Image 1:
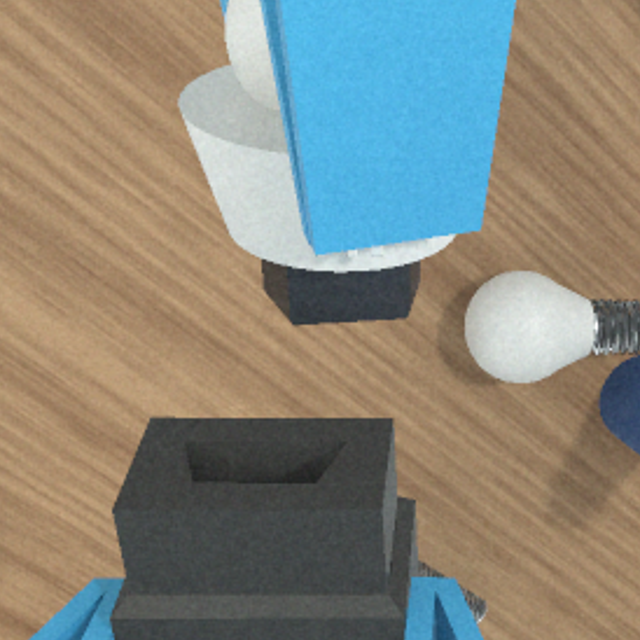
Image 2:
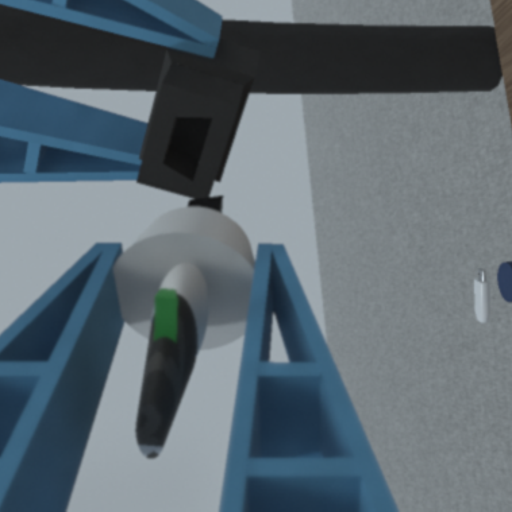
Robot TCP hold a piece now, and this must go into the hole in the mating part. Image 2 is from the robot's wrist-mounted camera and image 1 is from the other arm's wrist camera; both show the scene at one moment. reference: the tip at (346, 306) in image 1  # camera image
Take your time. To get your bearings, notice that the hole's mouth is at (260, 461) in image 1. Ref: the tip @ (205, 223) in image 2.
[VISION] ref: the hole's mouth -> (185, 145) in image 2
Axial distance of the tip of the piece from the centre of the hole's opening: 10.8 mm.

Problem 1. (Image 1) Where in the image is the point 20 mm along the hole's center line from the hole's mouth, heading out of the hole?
(232, 240)
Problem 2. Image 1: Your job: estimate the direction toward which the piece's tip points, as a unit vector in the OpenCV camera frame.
[-0.06, 0.82, 0.56]
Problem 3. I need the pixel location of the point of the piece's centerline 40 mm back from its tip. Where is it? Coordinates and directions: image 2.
(153, 420)
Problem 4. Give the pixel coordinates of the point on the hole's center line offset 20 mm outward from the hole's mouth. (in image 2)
(163, 209)
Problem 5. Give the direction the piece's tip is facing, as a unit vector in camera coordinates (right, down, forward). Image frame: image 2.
[0.01, -0.53, 0.85]
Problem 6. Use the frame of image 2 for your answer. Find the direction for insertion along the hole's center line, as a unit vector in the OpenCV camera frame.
[-0.01, -0.50, 0.87]
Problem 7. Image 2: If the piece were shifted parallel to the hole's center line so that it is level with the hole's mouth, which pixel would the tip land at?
(213, 188)
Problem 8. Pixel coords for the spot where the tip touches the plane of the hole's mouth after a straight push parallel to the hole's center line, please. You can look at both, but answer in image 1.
(354, 416)
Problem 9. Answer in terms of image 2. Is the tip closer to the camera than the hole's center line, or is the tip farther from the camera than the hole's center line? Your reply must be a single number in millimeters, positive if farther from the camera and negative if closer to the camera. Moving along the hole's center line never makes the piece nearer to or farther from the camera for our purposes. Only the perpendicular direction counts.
7
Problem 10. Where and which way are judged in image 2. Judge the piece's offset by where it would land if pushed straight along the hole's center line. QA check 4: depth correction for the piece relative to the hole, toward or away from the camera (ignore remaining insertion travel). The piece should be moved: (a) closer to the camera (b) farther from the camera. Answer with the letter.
a
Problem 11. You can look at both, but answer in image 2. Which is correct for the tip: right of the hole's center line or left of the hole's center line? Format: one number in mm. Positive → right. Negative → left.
7
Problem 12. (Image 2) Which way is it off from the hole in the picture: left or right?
Right
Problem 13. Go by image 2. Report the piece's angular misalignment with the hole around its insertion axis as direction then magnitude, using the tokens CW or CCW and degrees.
CCW 12
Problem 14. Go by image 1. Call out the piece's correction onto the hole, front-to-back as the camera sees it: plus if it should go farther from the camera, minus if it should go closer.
-6 mm
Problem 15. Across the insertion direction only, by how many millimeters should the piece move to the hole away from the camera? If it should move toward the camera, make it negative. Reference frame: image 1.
-6 mm
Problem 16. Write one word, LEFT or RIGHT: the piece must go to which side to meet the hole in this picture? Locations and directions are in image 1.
LEFT
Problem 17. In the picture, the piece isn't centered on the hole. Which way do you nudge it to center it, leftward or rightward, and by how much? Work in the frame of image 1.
Leftward, 8 mm
